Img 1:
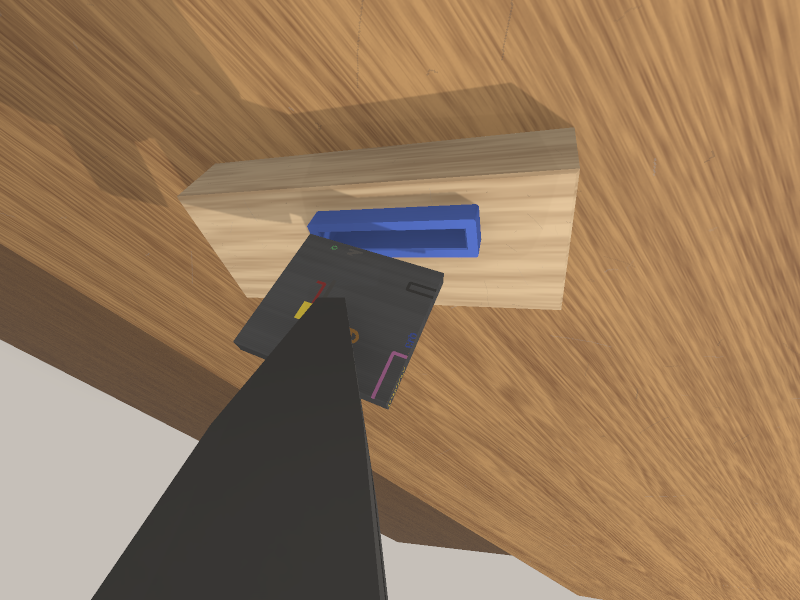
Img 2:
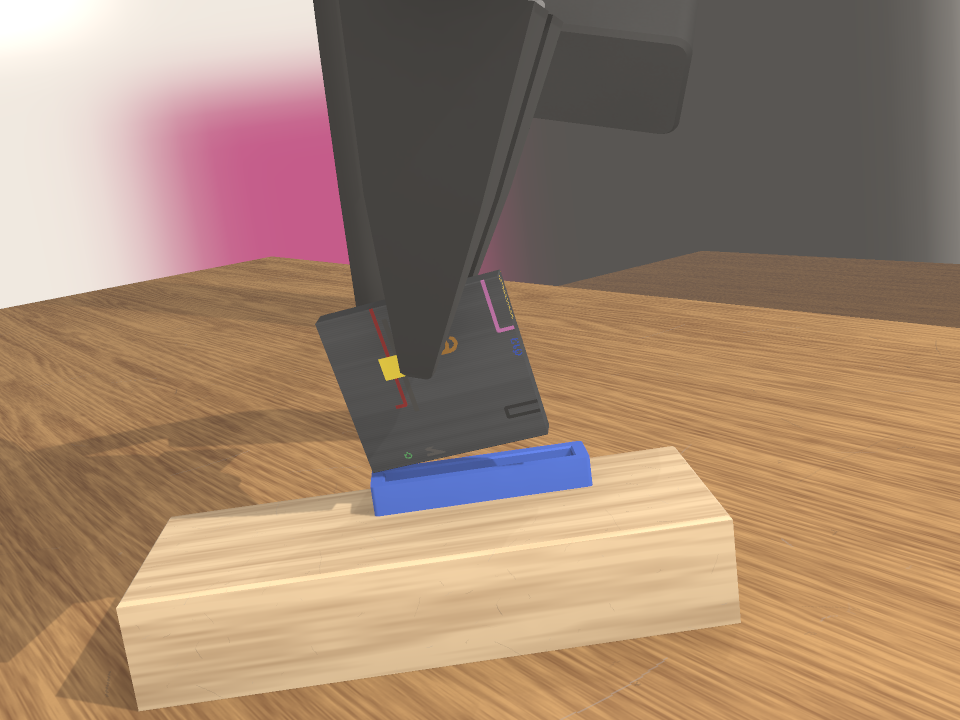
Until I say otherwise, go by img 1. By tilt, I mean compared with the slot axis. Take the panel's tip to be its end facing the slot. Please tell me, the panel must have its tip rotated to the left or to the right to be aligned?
To the left.

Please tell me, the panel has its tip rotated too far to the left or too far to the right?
Too far to the right.

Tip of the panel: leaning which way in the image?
Right

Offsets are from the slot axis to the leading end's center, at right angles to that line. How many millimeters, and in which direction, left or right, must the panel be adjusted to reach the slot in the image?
2 mm, right

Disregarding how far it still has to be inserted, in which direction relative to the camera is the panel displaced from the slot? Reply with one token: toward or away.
away

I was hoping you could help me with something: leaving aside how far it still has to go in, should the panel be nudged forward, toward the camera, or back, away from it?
forward

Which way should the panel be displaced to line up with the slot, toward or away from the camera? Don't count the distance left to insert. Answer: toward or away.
toward

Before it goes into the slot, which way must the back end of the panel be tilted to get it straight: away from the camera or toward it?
The back end must be tilted 12° toward the camera.

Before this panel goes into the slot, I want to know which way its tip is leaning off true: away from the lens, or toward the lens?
Toward the lens

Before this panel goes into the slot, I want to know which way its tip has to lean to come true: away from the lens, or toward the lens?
Away from the lens

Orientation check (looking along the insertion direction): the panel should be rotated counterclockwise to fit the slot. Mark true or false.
True
